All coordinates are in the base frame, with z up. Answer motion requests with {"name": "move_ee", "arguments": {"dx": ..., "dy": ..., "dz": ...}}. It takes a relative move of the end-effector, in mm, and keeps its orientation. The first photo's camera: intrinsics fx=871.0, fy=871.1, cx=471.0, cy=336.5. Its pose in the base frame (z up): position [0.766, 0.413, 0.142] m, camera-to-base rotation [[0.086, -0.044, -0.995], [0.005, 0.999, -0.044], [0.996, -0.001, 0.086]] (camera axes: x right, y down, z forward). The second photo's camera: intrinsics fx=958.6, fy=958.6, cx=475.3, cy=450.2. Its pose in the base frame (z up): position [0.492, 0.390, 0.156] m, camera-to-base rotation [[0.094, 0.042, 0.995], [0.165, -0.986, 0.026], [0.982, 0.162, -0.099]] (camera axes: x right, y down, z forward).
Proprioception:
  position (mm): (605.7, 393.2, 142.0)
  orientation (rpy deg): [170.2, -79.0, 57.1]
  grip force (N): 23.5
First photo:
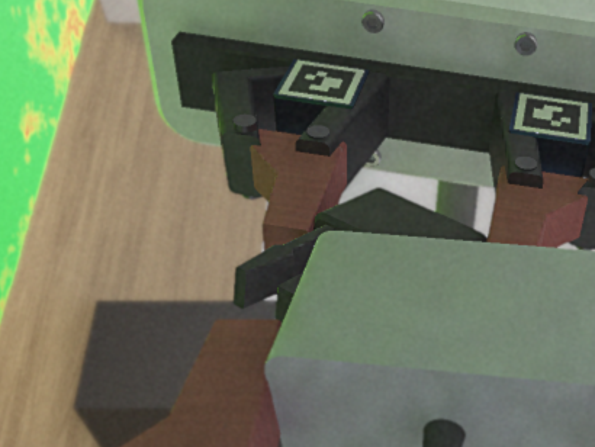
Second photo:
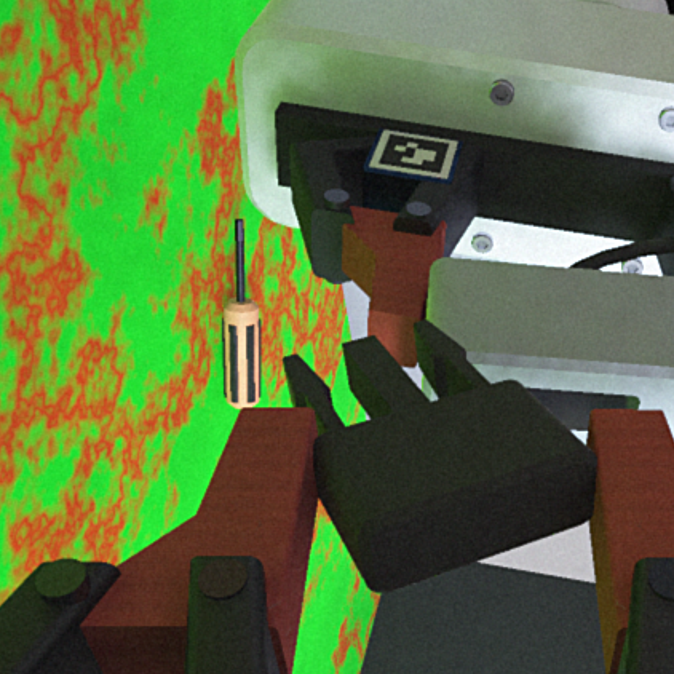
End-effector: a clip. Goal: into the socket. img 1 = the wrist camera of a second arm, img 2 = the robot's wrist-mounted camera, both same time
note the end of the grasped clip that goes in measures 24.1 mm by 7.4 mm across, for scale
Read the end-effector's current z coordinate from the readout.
142.0 mm

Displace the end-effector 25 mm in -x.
{"name": "move_ee", "arguments": {"dx": -25.0, "dy": 0.0, "dz": 0.0}}

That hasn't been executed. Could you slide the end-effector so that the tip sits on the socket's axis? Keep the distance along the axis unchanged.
{"name": "move_ee", "arguments": {"dx": 13.5, "dy": -4.9, "dz": 29.3}}
